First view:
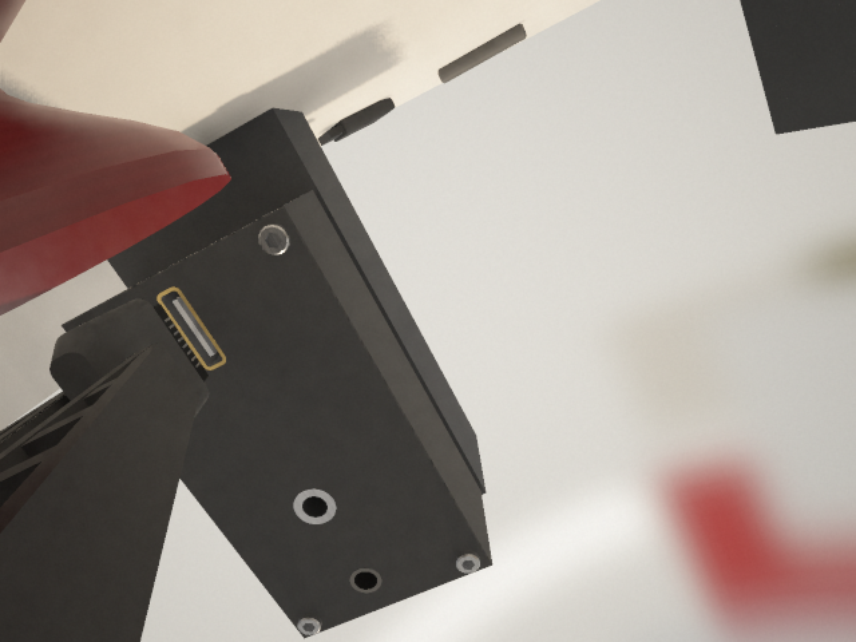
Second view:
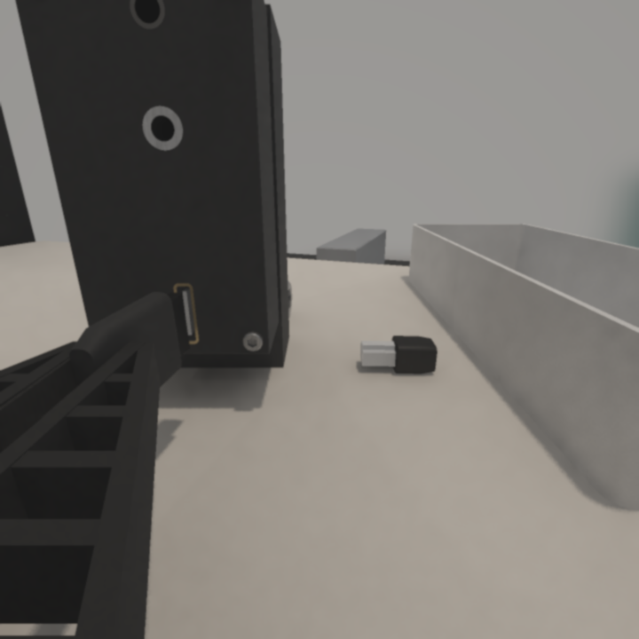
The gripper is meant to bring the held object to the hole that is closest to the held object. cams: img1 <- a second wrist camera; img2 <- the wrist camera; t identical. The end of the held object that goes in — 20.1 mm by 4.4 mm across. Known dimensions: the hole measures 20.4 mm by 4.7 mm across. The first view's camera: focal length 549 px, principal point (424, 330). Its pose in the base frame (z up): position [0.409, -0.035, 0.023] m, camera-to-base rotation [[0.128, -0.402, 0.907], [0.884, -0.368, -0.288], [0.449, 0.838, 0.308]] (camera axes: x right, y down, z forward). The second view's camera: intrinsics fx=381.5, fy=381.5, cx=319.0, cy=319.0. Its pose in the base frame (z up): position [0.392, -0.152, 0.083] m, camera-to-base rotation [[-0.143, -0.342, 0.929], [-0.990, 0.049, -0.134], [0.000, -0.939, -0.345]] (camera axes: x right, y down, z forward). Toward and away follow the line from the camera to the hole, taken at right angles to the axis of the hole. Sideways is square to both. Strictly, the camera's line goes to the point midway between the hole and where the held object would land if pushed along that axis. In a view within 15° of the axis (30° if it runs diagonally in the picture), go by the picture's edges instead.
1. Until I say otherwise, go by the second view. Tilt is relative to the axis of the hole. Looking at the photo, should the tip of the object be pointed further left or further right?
It should be pointed further left.
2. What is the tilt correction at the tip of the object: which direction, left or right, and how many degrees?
Left, 10.4°
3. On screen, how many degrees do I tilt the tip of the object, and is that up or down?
2.3°, down
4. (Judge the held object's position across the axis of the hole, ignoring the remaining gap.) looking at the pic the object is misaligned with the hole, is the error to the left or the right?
to the right
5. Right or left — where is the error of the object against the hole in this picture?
Right
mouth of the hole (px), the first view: (192, 329)
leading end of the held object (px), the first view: (177, 344)
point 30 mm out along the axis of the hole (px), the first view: (130, 383)
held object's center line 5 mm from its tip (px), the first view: (170, 350)
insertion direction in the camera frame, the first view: [0.00, -0.35, 0.94]
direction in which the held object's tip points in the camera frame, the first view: [-0.14, -0.23, 0.96]
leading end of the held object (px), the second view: (180, 321)
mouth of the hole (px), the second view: (186, 314)
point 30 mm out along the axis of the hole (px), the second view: (150, 350)
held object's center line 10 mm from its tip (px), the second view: (163, 333)
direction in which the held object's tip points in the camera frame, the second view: [0.18, -0.38, 0.91]
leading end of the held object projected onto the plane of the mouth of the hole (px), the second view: (188, 313)
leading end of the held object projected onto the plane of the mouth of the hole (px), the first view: (190, 332)
